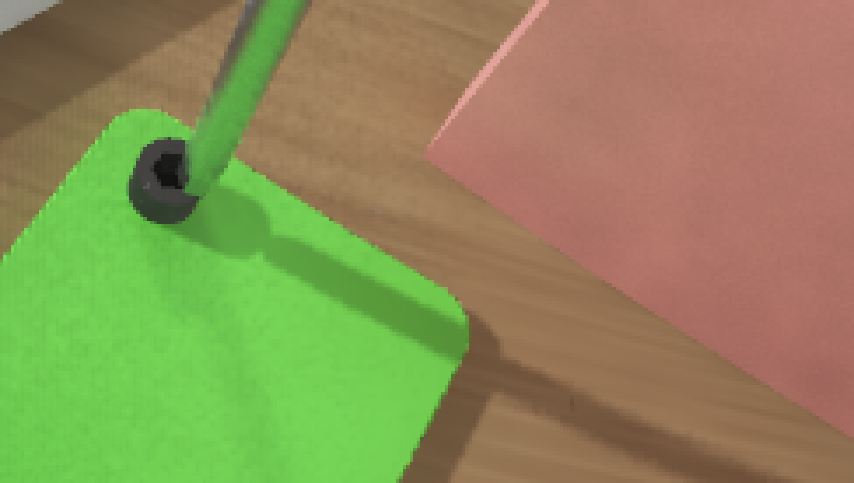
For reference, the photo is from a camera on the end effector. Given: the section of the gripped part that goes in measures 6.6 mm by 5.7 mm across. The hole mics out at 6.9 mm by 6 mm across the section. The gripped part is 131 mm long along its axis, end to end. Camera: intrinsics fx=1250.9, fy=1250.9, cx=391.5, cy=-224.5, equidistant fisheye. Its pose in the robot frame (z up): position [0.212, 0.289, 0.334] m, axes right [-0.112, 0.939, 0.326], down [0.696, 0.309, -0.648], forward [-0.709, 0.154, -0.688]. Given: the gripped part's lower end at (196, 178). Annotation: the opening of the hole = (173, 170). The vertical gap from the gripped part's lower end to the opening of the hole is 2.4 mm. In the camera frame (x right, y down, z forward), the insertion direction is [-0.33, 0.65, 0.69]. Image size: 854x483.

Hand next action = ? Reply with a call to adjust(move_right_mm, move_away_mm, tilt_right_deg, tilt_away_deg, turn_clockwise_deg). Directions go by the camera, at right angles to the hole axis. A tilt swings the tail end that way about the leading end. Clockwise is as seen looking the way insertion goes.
adjust(-3.9, 0.6, 1, 8, -9)
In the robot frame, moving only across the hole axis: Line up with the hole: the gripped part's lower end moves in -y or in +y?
-y
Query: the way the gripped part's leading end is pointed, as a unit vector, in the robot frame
[-0.13, 0.04, -0.99]
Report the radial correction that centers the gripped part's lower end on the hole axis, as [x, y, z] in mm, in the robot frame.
[-1.4, -3.7, 0.0]
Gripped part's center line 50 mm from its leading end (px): (250, 63)
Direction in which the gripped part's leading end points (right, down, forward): [-0.27, 0.56, 0.78]
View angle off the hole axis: 26°
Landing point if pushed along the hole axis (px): (193, 184)
